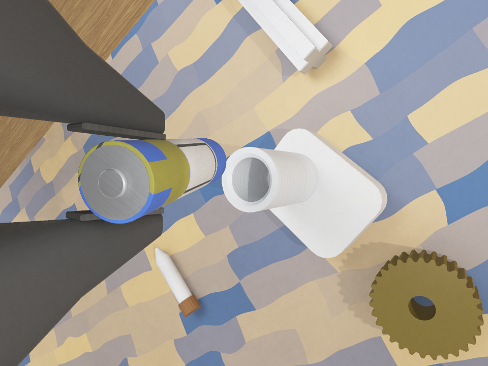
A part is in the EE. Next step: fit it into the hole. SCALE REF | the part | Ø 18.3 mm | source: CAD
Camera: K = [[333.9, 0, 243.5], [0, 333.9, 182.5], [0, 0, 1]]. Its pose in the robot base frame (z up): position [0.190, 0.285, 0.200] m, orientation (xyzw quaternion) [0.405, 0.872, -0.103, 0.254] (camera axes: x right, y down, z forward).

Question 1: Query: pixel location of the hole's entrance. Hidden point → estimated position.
(248, 179)
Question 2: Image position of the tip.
(204, 160)
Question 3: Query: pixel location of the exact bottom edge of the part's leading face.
(205, 183)
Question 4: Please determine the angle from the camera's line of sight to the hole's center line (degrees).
31
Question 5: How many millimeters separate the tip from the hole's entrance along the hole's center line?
23 mm
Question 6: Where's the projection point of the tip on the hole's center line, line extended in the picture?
(218, 180)
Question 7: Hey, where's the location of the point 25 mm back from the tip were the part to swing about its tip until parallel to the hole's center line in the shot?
(159, 158)
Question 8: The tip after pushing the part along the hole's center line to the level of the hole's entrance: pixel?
(235, 162)
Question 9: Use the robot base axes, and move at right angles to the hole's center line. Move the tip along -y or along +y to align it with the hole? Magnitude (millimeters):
10 mm +y
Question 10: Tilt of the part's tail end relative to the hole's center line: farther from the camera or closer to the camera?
Closer
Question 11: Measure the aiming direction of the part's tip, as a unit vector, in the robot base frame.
[0.14, -0.34, -0.93]
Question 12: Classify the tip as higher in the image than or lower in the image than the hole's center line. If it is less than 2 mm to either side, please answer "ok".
Higher
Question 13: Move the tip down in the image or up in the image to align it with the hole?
Down
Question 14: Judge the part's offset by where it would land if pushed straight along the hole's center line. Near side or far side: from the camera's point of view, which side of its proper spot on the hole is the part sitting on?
Far side
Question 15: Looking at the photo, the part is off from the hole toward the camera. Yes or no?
No
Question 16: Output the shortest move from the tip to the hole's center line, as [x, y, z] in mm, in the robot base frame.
[1.8, 10.2, 0.0]
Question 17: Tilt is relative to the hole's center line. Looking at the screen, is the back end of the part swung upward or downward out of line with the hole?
downward
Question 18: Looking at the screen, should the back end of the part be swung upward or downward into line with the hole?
upward
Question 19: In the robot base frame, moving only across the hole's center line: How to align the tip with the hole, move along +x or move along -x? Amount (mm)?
2 mm +x
